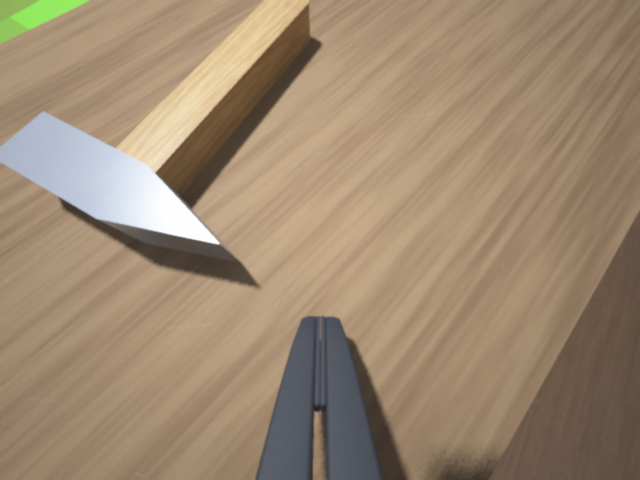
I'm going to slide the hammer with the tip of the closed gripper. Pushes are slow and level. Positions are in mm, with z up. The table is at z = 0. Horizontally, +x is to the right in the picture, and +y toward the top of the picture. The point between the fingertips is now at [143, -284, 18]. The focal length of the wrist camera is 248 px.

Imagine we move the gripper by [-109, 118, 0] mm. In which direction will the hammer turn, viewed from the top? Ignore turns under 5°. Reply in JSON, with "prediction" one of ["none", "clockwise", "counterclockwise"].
{"prediction": "counterclockwise"}
